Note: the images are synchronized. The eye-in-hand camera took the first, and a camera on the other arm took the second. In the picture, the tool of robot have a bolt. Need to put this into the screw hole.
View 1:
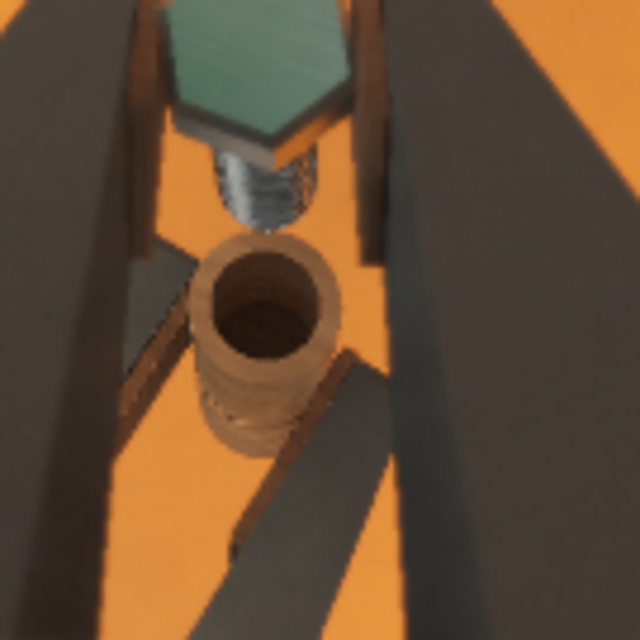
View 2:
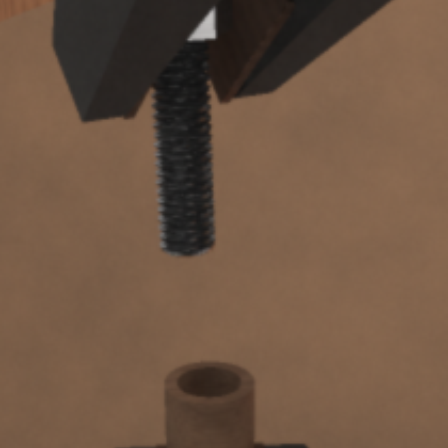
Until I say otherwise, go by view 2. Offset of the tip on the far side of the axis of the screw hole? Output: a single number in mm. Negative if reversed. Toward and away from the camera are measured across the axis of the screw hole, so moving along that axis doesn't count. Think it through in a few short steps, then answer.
View 2: tip at [187, 247], screw hole at [209, 381]
View 1: tip at [267, 183], screw hole at [265, 305]
Let g be the gap along the axis, d the offset away from view 2's camera, and s the offset to the right in view 2
s ≈ -2.7 mm
In view 2 it looks 18.9 mm out along the axis: 0.89 g + 0.46 d + 0.01 s = 18.9
In view 1 it looks 9.3 mm out along the axis: 0.21 g + 0.86 d - 0.47 s = 9.3
Solving: g = 18.8 mm, d = 4.7 mm
Answer: 4.7

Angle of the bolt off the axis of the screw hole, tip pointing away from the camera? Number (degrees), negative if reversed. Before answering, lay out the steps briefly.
If it were straight, the bolt would be seen about 70° from end-on
It's seen about 69° from end-on
Its rear end leans 70 - 69 = 1° nearer to the camera, so its tip points further from the camera
Answer: 1

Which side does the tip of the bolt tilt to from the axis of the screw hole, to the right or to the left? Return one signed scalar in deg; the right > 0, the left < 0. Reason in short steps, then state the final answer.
Tip at [187, 247]
20 mm back along its center line: [181, 102]
If it were straight, that would be at [184, 101]
The difference has a component of 3.5 px to the left
At about 7.68 px/mm, that's 3.5 / 7.68 = 0.5 mm
Its rear end leans asin(0.5 / 20) = 1° that way, so its tip points to the right
Answer: 1
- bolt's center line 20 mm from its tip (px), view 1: [261, 107]
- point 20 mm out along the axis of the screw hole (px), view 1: [266, 248]
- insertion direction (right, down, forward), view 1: [0.09, 0.40, 0.91]
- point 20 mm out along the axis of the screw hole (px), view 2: [207, 250]
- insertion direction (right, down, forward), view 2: [0.04, 0.88, 0.47]
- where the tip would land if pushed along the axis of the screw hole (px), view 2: [190, 367]
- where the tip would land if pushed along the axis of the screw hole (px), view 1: [265, 242]
